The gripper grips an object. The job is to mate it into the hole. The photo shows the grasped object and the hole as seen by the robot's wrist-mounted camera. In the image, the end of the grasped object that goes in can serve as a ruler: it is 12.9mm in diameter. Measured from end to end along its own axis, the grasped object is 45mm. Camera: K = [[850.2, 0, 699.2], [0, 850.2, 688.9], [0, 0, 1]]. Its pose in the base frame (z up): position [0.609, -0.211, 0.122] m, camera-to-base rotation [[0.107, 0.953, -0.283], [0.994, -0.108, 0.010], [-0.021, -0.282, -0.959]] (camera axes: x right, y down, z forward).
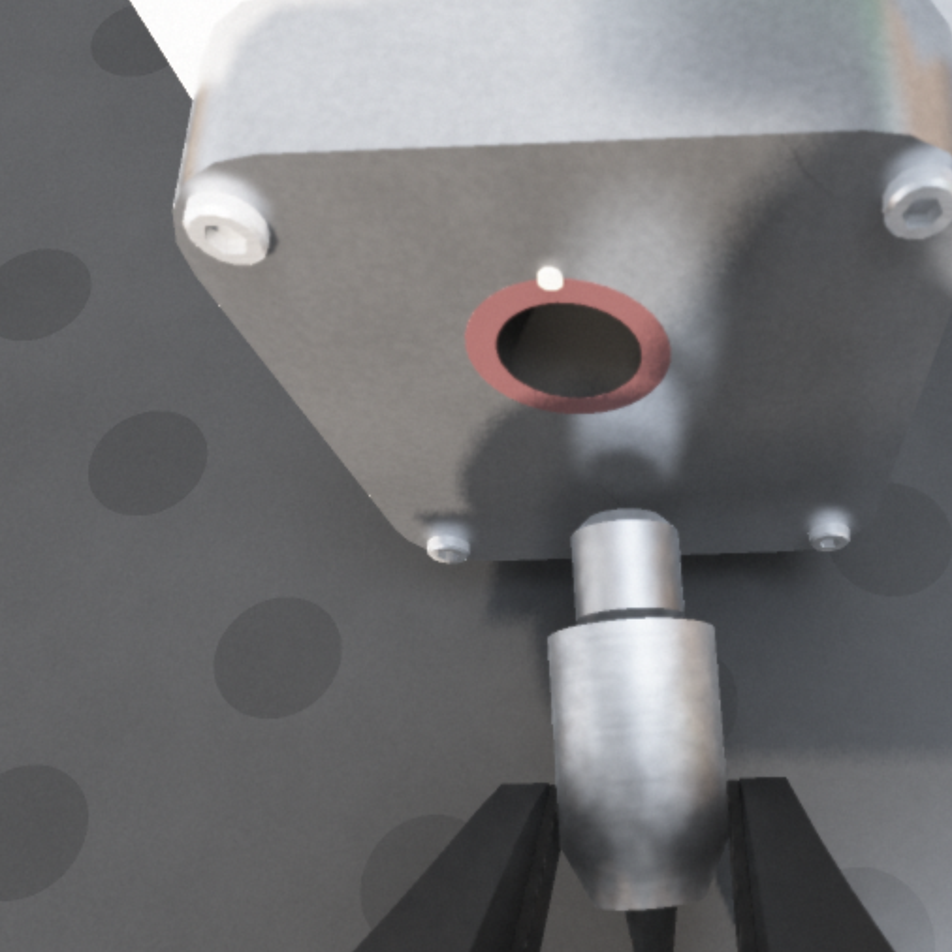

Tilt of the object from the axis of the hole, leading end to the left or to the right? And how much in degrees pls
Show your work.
Leading end at (623, 520)
30 mm back along its center line: (641, 769)
If it were straight, that would be at (623, 765)
The difference has a component of 19.0 px to the right
At about 8.79 px/mm, that's 19.0 / 8.79 = 2.2 mm
Its back end leans asin(2.2 / 30) = 4° that way, so its leading end points to the left
Answer: 4 degrees left
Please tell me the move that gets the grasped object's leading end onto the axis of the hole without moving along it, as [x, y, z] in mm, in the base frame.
[-0.2, -2.1, 26.5]
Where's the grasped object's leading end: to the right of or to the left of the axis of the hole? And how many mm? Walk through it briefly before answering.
Leading end at (623, 520), hole at (569, 353)
Gap along the axis ≈ 3.3 mm
Pushed straight in, it lands at (623, 496)
Its miss has a component of 54.1 px to the right
Scale that way ≈ 9.41 px/mm
Offset = 54.1 / 9.41 = 5.7 mm
Answer: 5.7 mm right
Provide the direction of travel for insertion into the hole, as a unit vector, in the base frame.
[-1.00, 0.08, 0.00]
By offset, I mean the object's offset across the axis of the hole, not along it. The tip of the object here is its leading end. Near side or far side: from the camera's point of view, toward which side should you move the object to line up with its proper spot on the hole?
Near side
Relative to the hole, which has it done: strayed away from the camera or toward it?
away
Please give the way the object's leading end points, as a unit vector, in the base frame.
[-0.98, 0.03, 0.18]
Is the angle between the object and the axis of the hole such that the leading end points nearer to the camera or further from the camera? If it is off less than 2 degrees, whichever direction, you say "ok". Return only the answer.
nearer
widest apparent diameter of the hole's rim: 147 px
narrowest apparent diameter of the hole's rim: 94 px
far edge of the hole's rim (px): (571, 397)
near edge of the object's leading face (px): (625, 508)
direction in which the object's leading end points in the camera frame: [-0.08, -0.99, 0.10]
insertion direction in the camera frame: [-0.03, -0.96, 0.28]
